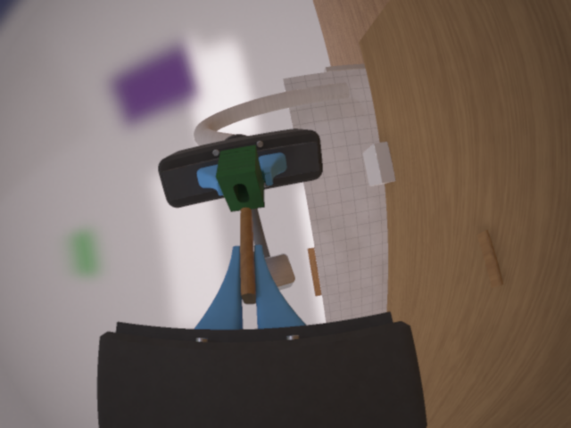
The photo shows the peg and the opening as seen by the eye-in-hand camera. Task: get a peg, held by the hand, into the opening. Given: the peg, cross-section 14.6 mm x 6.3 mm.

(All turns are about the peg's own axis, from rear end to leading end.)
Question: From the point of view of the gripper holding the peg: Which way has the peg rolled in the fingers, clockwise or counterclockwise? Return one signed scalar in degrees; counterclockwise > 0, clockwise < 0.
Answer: 0
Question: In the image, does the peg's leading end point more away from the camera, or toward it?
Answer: away
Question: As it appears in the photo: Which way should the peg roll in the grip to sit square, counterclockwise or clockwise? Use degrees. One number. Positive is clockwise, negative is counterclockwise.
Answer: 0
